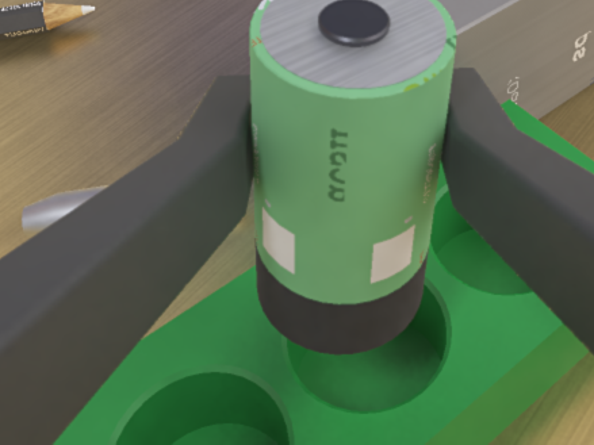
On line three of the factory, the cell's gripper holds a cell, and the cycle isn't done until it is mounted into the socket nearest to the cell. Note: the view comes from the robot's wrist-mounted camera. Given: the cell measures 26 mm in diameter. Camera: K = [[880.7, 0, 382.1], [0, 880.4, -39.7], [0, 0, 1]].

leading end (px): [340, 280]
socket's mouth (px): [366, 328]
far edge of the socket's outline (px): [360, 261]
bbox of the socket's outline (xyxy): [286, 260, 446, 408]
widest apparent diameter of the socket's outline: 161 px
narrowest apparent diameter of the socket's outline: 146 px
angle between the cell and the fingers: 70°
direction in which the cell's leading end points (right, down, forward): [-0.06, 0.84, 0.55]
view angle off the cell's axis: 37°
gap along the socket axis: 18.0 mm
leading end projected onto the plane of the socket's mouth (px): [346, 344]
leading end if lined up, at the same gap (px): [361, 263]
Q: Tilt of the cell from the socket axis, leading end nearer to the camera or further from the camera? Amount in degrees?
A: nearer, 1°
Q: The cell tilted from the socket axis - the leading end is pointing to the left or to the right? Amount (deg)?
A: left, 5°
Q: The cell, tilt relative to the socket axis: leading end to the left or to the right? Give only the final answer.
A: left
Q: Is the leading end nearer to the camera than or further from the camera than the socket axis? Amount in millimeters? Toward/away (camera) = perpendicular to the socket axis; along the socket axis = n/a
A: nearer, 2.5 mm
